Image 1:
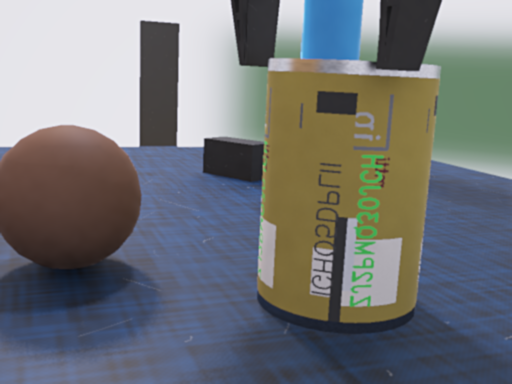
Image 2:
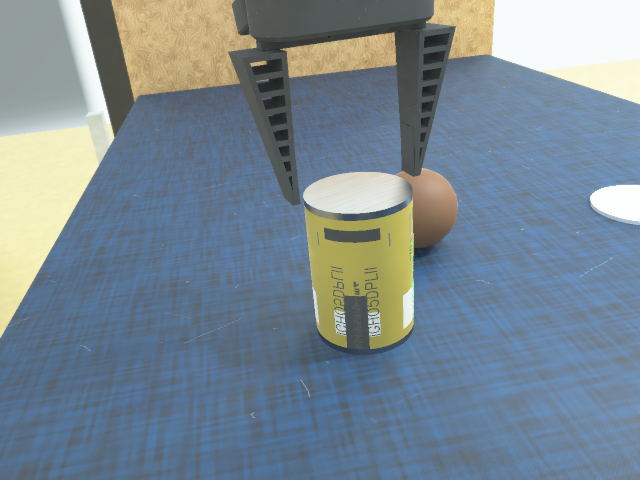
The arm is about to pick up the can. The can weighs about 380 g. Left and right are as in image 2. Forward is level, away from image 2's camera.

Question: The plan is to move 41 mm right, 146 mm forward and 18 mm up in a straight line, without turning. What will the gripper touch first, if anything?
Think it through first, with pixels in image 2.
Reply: Path of the gripper's tip: [353, 186] to [388, 106]
Height above the table: 107 mm to 125 mm
After 7 mm, a finger hits the can at [303, 195].
Answer: The can
